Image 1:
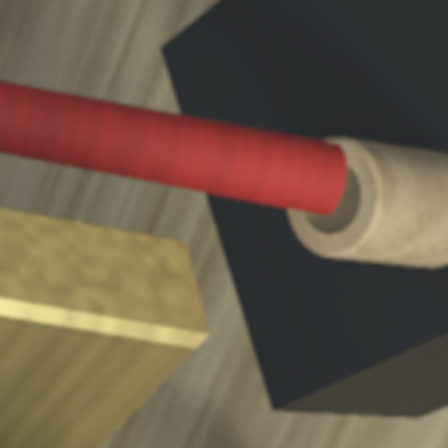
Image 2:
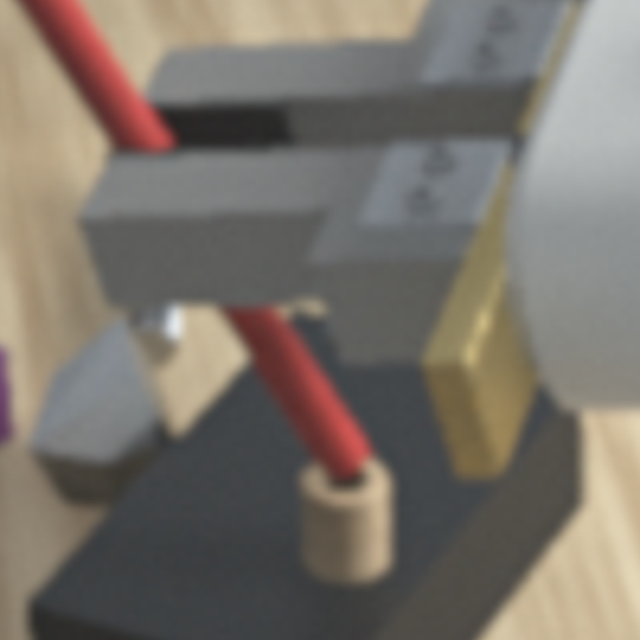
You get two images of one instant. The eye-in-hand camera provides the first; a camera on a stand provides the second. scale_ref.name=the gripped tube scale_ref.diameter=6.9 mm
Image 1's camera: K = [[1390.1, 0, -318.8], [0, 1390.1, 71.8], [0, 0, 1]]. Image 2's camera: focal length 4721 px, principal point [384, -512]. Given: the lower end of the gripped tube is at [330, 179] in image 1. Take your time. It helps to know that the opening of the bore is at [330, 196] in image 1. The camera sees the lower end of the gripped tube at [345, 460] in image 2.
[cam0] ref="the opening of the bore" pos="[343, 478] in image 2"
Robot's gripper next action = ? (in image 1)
Tilt the gripped tube's back end 4 degrees down in the image and 25 degrees toward the camera, pivoting on its leading end. Shift the gripped tube 1.6 mm down in the image and 1.3 mm away from the camera. Then push it straight in.
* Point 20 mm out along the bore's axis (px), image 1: [164, 176]
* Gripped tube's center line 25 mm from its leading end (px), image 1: [67, 129]
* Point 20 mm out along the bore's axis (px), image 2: [338, 354]
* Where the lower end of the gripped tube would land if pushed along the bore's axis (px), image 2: [345, 469]
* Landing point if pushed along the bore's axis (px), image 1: [342, 181]
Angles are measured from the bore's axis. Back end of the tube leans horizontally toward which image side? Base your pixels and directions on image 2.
Left
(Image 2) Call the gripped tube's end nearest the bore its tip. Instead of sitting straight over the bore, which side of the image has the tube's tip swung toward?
Right
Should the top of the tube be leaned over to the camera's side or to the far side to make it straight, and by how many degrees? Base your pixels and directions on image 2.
To the far side, 10 degrees.
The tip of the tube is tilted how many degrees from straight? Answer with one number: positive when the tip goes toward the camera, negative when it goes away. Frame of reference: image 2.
-10°
